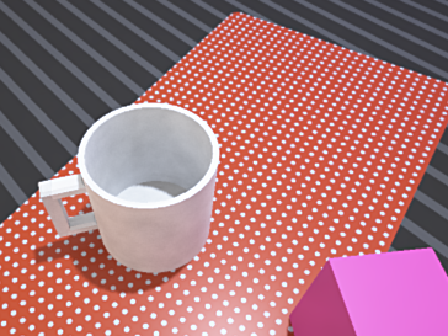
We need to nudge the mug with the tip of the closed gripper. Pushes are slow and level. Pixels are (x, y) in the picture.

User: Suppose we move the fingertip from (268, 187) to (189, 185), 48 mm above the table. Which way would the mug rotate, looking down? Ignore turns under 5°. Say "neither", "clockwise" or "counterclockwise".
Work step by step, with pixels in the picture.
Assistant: In the picture, it goes mostly left.
The center of mass is at (144, 199). Projected to the push's height, it's at (143, 186).
The push's line passes through the center of mass.
Pushing left, through the center of mass, slides it with almost no turn.
Answer: neither
